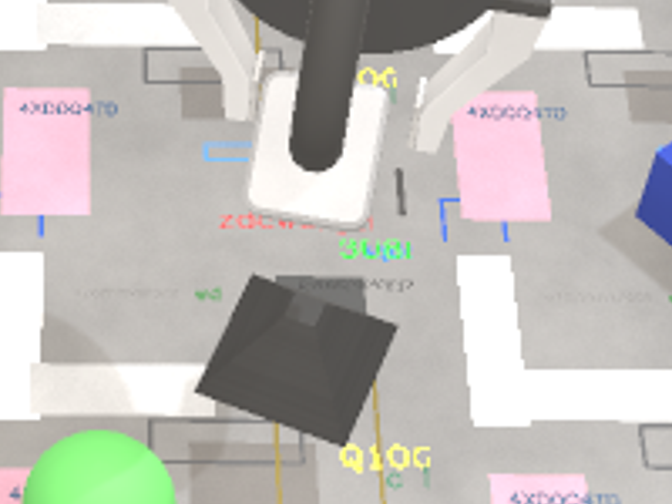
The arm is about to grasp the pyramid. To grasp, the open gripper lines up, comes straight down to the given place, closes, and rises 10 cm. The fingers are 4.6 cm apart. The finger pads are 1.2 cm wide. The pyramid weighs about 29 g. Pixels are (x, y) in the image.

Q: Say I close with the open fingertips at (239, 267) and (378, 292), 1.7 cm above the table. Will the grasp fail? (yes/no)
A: yes
